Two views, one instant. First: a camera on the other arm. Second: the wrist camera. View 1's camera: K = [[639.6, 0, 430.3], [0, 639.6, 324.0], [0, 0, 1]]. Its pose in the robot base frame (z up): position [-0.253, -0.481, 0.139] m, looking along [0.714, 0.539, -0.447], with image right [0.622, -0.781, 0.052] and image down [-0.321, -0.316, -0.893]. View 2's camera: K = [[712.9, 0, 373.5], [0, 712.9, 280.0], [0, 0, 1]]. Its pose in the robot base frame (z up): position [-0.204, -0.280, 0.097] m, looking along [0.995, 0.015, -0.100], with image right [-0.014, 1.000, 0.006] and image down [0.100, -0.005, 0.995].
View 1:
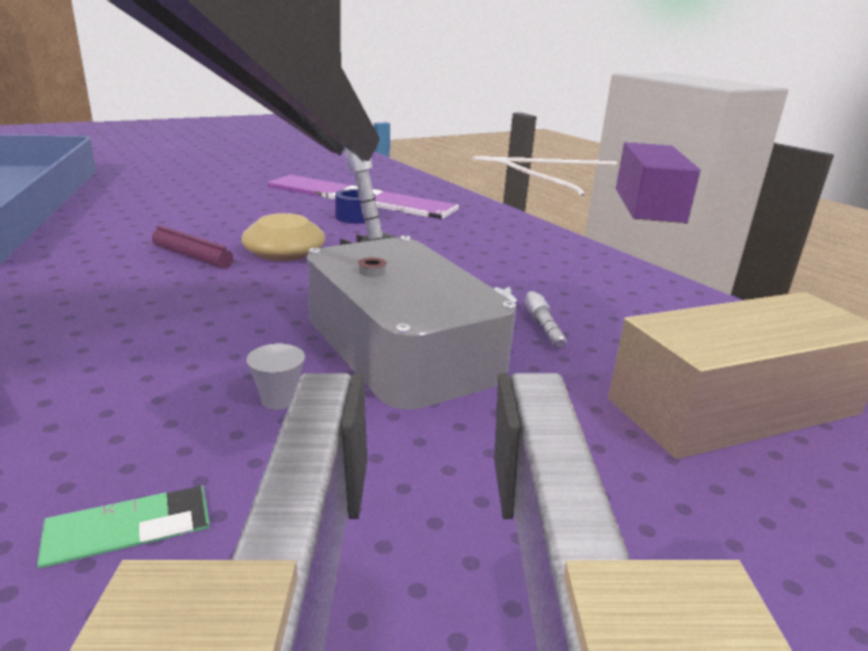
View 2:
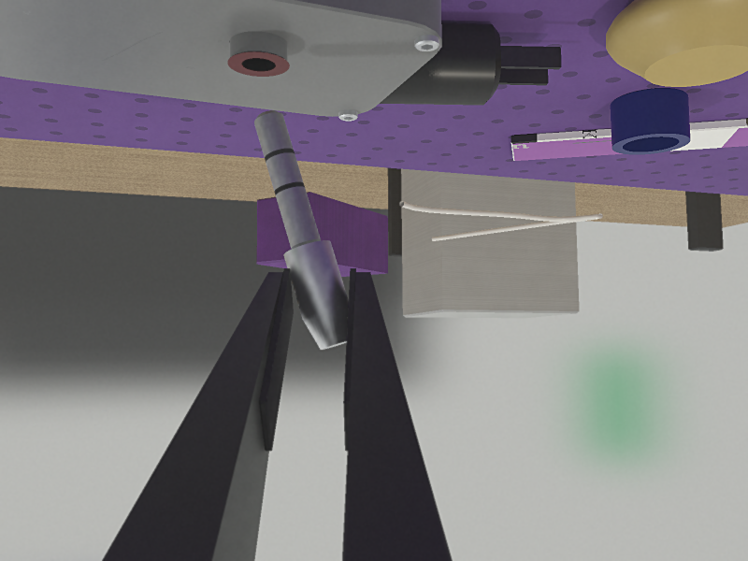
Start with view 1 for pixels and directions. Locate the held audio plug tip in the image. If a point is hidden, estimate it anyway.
(376, 239)

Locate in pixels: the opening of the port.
(372, 262)

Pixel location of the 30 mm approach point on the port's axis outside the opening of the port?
(373, 195)

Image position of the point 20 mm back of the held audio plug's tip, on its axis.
(365, 193)

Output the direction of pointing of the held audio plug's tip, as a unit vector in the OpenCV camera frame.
[0.19, 0.94, 0.30]

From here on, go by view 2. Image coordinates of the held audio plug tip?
(267, 115)

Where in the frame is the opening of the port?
(258, 64)

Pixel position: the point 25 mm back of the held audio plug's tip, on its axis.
(300, 225)

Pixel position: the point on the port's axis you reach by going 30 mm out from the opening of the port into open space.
(257, 206)

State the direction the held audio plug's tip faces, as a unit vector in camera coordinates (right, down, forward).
[-0.29, -0.95, 0.12]

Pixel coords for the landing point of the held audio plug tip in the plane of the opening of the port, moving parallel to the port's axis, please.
(267, 71)

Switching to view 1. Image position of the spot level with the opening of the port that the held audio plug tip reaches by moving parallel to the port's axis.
(375, 259)

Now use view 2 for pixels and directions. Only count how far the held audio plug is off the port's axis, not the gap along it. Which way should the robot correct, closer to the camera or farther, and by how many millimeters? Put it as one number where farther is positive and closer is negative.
-3.5 mm

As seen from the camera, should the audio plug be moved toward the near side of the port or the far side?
near

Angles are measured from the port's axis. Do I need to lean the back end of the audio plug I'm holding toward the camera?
No.

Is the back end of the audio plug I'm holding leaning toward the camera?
Yes.

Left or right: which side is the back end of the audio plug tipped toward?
Right

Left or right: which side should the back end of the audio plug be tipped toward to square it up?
Left
